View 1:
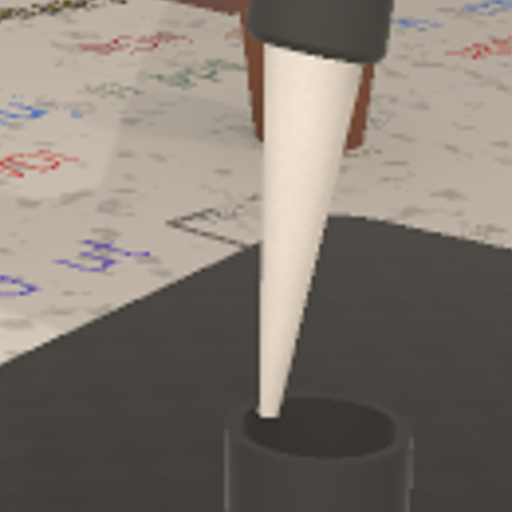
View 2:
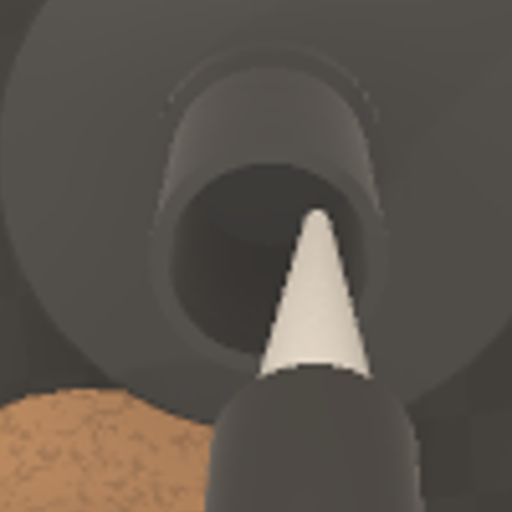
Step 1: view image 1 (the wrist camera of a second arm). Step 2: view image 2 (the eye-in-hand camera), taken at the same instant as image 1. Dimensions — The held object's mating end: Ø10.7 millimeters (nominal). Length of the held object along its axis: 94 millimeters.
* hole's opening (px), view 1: [319, 426]
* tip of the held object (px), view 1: [268, 415]
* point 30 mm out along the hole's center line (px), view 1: [324, 159]
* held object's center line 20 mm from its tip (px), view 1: [291, 236]
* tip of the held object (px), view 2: [317, 220]
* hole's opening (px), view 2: [269, 260]
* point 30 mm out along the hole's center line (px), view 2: [268, 366]
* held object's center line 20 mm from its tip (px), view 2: [315, 324]
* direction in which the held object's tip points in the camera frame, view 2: [-0.03, -0.38, 0.92]
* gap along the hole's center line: 1.4 mm
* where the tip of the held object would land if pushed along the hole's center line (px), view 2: [316, 216]
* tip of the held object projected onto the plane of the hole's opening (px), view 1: [268, 427]
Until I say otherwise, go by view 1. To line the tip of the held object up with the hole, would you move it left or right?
right
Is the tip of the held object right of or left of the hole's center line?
left
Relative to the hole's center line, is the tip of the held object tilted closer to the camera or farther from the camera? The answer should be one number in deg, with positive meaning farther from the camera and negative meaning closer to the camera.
-8
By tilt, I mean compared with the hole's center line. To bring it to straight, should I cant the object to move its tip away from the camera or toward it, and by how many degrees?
Tip away from the camera, 8°
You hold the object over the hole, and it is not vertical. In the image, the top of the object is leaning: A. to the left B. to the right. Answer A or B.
B
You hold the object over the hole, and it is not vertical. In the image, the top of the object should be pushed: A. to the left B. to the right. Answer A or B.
A
